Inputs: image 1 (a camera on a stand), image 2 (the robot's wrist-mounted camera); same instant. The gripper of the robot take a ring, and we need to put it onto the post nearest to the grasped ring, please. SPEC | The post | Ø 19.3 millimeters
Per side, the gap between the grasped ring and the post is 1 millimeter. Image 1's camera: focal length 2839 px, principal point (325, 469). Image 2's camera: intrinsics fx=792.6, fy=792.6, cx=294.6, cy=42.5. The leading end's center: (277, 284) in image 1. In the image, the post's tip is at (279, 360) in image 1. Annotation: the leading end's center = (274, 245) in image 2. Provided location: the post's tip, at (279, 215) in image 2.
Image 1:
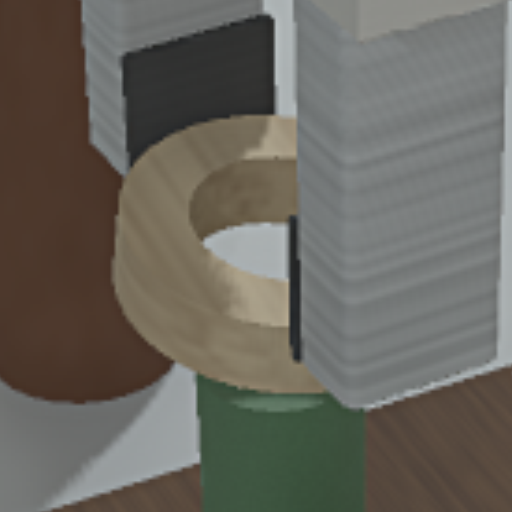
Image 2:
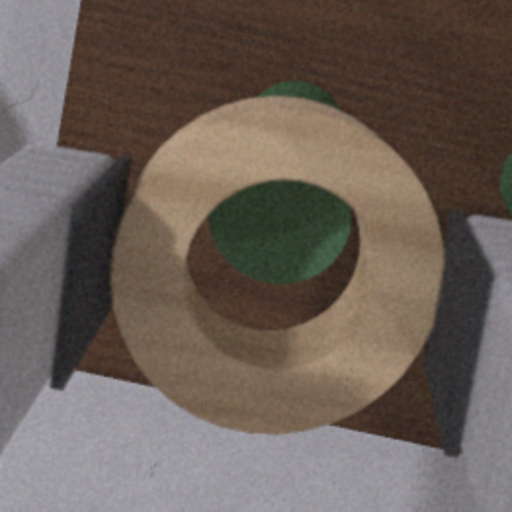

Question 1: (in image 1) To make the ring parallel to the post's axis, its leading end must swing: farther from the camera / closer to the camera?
closer

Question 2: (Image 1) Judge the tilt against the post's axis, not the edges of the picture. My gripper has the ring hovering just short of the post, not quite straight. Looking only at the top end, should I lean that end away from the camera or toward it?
Away from the camera.

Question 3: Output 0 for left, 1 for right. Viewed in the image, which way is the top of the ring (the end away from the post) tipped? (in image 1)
1

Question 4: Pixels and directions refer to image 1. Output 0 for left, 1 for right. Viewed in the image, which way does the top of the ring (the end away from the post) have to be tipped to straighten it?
0

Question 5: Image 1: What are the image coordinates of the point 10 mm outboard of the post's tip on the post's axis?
(277, 287)

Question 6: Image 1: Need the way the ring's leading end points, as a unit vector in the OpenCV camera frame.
[-0.12, 0.72, 0.69]

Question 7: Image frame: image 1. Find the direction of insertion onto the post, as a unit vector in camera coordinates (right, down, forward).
[0.02, 0.79, 0.62]

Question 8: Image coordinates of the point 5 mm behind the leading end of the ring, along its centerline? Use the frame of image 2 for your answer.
(277, 260)

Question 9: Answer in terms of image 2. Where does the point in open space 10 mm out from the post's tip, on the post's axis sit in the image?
(274, 244)

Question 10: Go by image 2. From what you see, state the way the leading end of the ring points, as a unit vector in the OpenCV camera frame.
[-0.11, -0.08, 0.99]

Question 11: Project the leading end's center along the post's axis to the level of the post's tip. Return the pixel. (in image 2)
(279, 215)

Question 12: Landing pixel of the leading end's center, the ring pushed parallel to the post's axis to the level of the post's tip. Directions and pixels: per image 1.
(279, 360)
